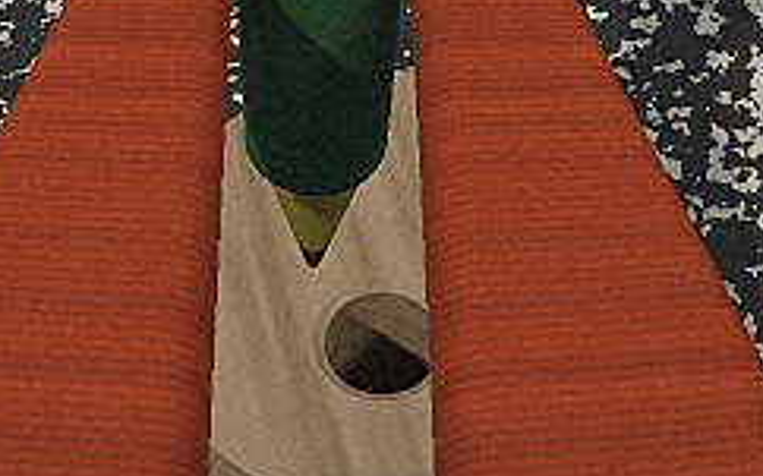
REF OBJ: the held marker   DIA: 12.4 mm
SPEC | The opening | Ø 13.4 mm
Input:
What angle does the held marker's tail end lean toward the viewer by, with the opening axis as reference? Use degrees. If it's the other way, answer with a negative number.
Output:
-1
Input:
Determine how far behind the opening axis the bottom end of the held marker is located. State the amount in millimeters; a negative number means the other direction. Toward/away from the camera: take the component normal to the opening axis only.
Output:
-1.6
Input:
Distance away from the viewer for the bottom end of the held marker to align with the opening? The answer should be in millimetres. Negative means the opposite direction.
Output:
+1.6
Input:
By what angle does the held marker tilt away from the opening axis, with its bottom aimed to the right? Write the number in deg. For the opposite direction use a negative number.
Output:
-3
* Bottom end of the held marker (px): (313,262)
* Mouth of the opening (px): (382,338)
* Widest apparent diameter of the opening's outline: 116 px
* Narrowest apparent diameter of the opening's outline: 102 px
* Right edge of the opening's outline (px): (440,335)
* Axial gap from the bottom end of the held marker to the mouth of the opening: 23.6 mm
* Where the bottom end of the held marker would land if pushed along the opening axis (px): (319,352)
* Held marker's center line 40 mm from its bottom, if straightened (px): (296,28)
